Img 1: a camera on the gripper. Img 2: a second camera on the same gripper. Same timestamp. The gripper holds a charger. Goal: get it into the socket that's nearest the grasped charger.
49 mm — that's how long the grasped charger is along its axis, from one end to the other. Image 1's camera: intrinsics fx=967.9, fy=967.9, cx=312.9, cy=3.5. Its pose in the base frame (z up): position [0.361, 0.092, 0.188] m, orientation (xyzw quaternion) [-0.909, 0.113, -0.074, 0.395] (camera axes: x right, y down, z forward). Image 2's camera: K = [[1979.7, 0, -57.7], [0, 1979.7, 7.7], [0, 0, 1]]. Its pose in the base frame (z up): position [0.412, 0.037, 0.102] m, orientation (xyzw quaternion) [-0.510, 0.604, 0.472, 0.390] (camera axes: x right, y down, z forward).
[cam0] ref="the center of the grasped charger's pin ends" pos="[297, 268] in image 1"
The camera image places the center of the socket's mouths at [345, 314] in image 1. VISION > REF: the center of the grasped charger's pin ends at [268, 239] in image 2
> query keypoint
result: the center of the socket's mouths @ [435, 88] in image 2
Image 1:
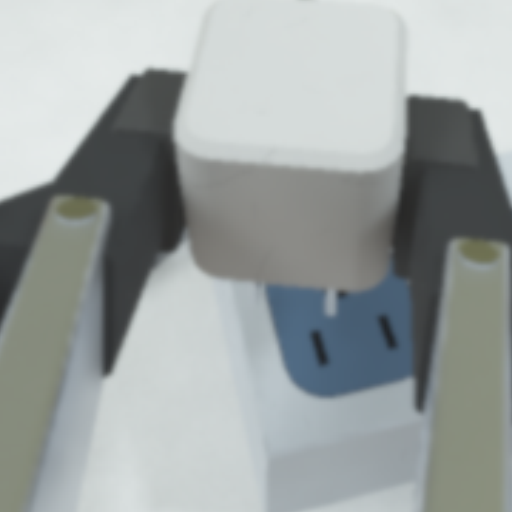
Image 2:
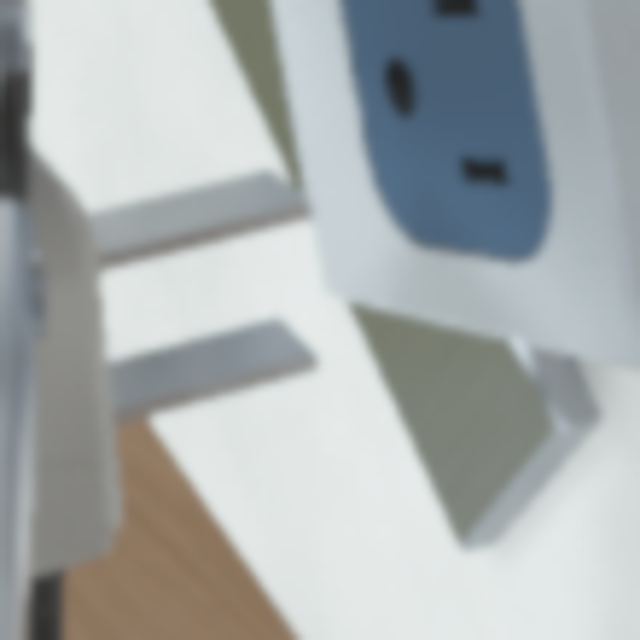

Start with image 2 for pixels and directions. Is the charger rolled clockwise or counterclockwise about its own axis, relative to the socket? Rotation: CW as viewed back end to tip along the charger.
Clockwise

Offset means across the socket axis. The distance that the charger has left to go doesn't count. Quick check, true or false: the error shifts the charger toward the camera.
False

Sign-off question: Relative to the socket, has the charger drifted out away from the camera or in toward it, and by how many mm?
Out away from the camera, 3.4 mm

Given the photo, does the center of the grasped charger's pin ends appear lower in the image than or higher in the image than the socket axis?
Lower
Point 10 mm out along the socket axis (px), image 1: [349, 284]
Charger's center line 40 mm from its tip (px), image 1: [297, 113]
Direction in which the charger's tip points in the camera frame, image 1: [-0.01, 0.74, 0.67]
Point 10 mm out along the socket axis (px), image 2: [319, 112]
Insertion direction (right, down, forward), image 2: [0.95, -0.17, 0.25]
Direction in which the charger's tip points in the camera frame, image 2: [0.95, -0.20, 0.24]
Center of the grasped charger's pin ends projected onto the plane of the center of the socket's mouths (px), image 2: [442, 200]
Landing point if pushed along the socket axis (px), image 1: [294, 314]
